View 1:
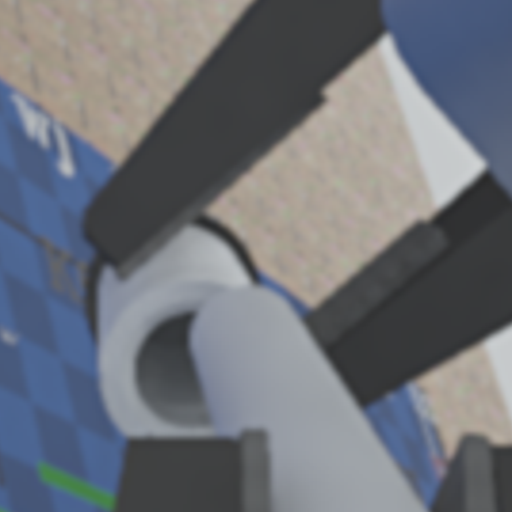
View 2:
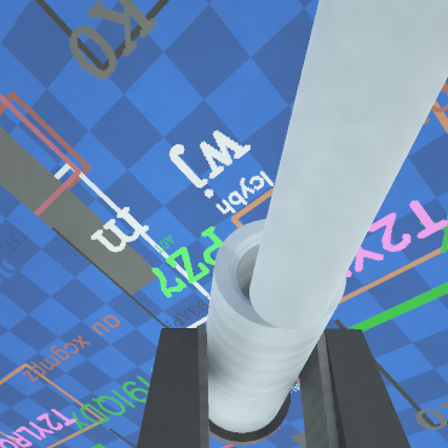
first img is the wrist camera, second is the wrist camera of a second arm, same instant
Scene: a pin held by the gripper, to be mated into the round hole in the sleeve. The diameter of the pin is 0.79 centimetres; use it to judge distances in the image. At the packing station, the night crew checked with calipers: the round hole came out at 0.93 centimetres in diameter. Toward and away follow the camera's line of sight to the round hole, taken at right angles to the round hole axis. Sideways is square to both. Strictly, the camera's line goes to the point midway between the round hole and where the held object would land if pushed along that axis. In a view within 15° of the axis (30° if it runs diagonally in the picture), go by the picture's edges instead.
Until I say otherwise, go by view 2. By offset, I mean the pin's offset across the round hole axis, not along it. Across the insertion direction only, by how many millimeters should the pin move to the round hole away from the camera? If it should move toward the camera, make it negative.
+4.4 mm
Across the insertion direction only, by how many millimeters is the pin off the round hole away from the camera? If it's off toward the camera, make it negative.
-4.4 mm
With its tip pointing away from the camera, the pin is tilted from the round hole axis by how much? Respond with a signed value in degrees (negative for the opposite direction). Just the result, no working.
-0.2
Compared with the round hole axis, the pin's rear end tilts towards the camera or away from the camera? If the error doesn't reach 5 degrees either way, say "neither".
neither
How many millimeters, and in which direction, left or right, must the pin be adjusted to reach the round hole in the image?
1.7 mm, left
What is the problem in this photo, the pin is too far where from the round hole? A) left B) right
B
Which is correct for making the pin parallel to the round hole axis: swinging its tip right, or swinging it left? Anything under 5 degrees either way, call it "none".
none
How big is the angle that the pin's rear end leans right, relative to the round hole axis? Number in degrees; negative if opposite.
-0.4
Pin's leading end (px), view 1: [245, 338]
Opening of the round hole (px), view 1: [194, 373]
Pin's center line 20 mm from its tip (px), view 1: [272, 397]
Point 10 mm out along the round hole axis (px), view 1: [202, 400]
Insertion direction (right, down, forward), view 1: [0.03, -0.27, 0.96]
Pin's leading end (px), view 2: [289, 294]
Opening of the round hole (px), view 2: [279, 270]
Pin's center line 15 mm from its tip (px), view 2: [328, 189]
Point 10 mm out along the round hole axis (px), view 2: [299, 210]
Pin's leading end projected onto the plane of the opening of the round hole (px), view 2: [283, 309]
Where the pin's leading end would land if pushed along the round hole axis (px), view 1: [241, 331]
